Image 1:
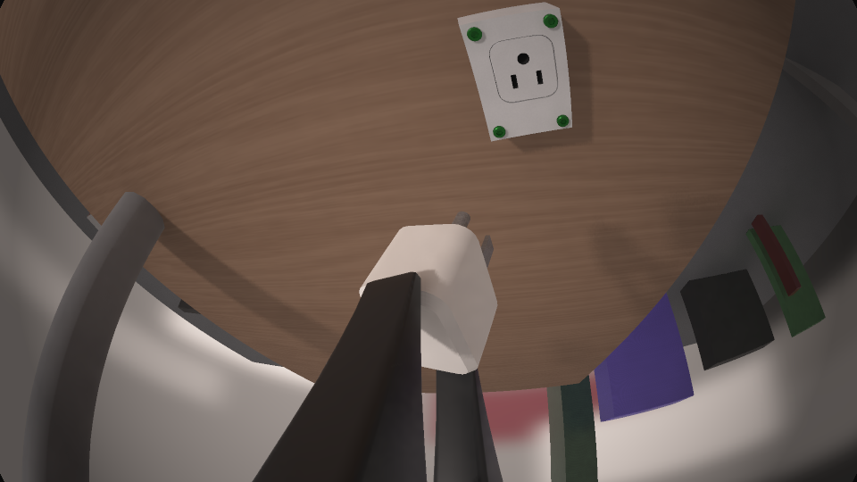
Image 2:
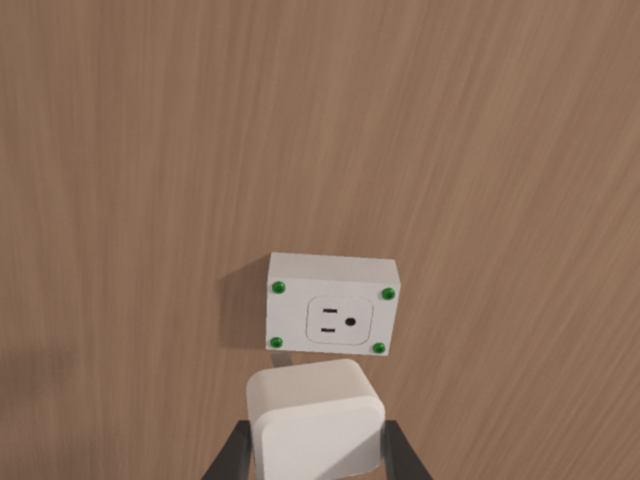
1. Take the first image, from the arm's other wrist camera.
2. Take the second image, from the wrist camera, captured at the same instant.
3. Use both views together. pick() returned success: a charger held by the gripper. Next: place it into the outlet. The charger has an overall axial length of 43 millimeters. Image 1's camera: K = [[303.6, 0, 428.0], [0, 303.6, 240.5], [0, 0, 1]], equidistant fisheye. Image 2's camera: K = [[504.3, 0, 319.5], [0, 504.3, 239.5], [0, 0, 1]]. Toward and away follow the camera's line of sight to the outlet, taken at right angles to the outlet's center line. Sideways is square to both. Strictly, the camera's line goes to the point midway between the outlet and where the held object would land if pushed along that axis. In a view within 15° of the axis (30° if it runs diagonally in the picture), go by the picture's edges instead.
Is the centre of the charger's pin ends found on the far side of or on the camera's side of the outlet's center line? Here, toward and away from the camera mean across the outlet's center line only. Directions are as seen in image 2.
camera's side
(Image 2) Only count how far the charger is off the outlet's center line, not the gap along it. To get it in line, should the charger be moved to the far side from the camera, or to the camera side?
To the far side from the camera, 38.7 mm.
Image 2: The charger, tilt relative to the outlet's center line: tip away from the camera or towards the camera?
away
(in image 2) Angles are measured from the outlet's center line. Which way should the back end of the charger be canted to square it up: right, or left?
It should be canted left.
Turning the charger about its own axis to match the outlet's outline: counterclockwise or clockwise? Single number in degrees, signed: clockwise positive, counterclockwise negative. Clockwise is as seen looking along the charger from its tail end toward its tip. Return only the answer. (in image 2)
4
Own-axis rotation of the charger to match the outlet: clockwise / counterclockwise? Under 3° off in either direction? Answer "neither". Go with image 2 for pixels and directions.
clockwise
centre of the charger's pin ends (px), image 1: (468, 230)
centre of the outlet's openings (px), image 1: (525, 69)
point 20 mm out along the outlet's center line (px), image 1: (535, 85)
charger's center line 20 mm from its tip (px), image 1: (449, 273)
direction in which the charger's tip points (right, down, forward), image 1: [0.37, -0.65, 0.66]
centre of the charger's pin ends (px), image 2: (294, 369)
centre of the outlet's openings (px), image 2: (339, 321)
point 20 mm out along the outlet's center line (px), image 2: (340, 347)
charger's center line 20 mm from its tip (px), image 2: (306, 400)
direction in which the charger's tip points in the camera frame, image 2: [-0.22, -0.24, 0.95]
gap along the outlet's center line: 74.5 mm
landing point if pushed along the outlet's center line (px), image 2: (301, 257)
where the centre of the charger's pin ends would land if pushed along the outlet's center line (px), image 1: (462, 122)
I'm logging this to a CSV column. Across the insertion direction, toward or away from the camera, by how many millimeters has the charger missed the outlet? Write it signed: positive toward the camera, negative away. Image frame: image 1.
-19.3
